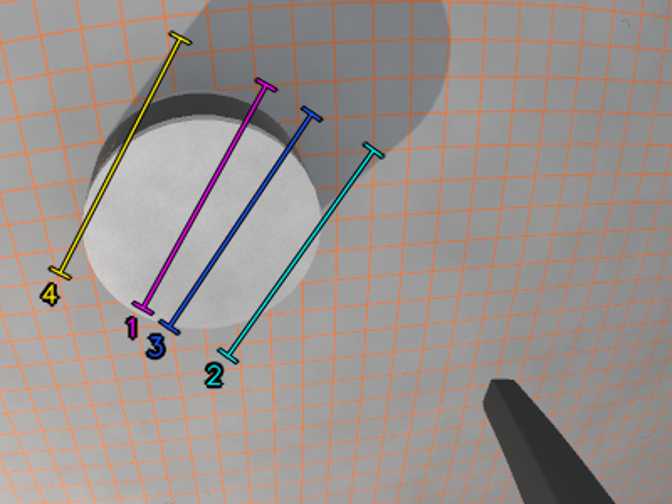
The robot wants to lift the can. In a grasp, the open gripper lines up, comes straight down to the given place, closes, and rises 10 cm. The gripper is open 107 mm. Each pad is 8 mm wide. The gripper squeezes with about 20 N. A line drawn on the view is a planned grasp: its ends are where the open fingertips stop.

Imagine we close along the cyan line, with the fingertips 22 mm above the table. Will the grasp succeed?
No.
